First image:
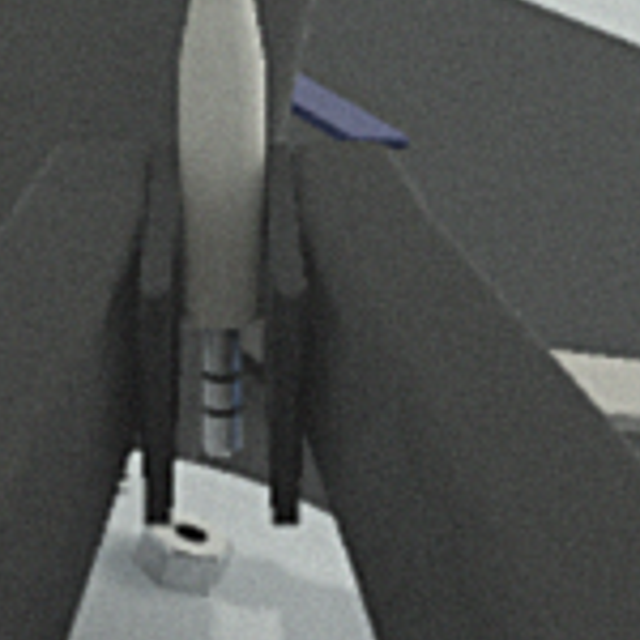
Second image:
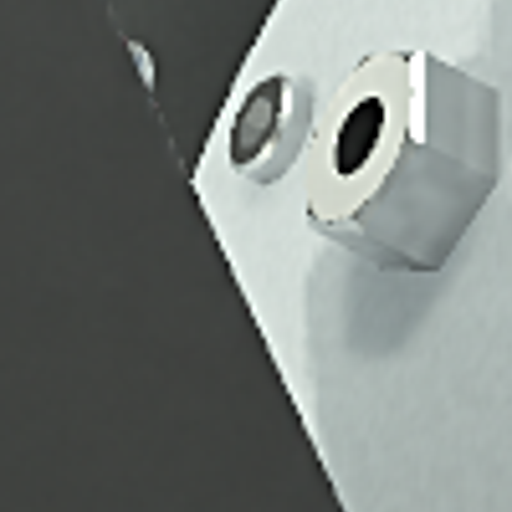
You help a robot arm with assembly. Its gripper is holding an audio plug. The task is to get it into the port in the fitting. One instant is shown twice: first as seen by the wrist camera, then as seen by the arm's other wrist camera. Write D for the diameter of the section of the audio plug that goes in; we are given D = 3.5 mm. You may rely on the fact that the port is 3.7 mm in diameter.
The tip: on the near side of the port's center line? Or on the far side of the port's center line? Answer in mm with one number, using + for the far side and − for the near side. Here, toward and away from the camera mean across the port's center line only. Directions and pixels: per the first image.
-5
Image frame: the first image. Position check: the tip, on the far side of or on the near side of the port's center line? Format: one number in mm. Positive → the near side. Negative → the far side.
5
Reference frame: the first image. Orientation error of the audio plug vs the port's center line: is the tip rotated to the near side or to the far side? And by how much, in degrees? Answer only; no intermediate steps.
Far side, 3 degrees
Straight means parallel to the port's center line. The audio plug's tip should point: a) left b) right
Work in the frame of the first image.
a
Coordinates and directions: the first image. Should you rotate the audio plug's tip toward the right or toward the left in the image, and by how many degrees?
Toward the left, 17°
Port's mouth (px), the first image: (190,533)
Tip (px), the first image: (221,450)
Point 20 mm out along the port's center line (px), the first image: (252,356)
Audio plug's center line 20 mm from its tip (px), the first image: (221,251)
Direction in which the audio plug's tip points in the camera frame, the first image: [0.00, 0.94, 0.35]
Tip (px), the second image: (143,87)
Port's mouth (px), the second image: (359,136)
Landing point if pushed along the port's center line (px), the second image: (372,208)
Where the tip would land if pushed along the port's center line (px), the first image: (184,555)
